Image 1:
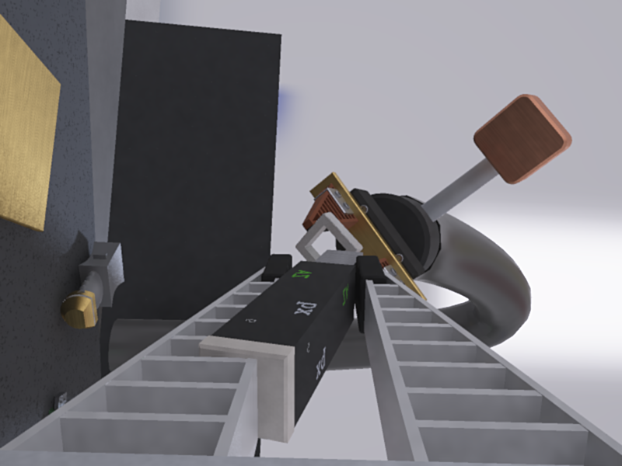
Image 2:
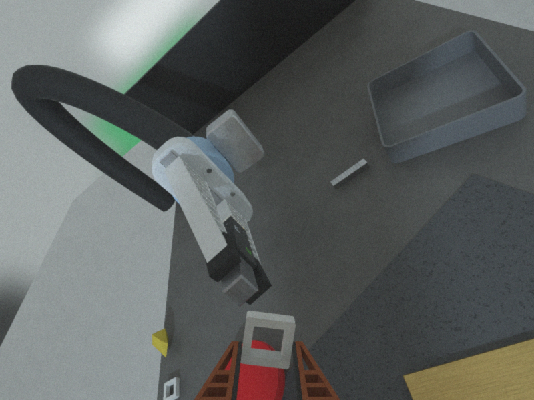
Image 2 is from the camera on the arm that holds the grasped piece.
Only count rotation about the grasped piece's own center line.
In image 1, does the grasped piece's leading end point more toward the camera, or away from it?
Toward

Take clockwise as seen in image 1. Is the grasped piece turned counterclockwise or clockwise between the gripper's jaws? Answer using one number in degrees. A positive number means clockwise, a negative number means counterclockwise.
-8

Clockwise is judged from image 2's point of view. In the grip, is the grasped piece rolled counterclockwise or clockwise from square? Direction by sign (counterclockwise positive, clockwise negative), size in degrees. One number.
-8
